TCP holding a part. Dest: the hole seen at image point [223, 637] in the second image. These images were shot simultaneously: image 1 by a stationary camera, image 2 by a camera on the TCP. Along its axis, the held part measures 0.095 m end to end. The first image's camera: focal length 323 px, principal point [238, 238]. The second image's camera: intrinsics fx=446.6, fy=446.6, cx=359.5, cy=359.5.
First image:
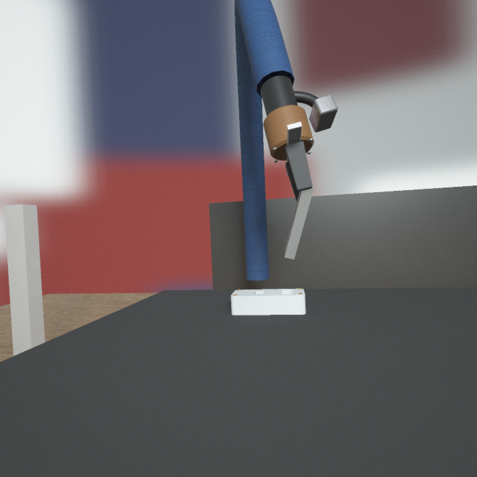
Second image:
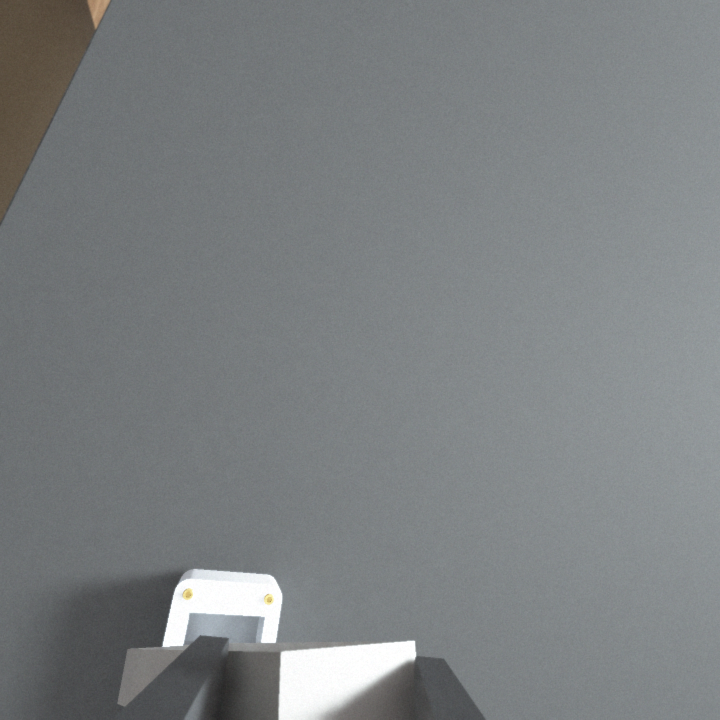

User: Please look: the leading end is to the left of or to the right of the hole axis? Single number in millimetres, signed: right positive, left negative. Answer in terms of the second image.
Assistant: -15.4
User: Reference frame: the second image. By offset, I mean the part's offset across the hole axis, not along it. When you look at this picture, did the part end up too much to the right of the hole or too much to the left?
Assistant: left
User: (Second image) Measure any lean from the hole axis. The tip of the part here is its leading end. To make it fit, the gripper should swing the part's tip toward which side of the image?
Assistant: Right
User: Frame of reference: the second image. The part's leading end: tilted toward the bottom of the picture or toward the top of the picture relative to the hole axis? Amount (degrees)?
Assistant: 13 degrees down
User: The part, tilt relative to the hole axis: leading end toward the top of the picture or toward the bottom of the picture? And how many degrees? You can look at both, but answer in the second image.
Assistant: 13 degrees down
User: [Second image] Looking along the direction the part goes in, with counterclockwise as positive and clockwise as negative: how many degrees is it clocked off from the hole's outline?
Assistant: 2°
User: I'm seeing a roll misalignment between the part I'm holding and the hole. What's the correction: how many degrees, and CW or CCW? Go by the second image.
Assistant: 2° CW
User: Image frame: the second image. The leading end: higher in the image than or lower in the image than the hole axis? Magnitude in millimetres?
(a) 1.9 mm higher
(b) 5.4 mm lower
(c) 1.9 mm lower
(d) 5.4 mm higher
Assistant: d
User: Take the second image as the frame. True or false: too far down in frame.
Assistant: False
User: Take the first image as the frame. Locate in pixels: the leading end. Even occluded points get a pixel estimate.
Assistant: [289, 254]
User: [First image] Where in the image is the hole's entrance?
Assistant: [288, 292]
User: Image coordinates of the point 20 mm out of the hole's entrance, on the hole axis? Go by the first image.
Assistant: [287, 276]
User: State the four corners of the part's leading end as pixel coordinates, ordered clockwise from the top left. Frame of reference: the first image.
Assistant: [284, 249], [293, 251], [294, 259], [284, 257]
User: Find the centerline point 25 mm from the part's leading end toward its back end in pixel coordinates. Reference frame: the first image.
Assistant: [293, 237]
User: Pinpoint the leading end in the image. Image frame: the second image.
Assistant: [171, 671]
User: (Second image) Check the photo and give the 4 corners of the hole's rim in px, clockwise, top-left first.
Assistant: [188, 612], [265, 616], [258, 662], [178, 659]
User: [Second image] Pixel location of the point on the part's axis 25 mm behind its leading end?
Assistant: [200, 674]
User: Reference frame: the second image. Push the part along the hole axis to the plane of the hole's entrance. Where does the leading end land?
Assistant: [184, 625]
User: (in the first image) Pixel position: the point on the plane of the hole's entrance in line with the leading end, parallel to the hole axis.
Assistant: [290, 289]
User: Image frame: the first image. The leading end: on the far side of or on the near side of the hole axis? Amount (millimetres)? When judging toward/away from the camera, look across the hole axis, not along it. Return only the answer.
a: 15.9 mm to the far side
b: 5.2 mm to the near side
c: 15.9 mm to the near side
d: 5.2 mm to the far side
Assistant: a
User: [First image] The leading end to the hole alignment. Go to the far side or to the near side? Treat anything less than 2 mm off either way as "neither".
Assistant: Near side
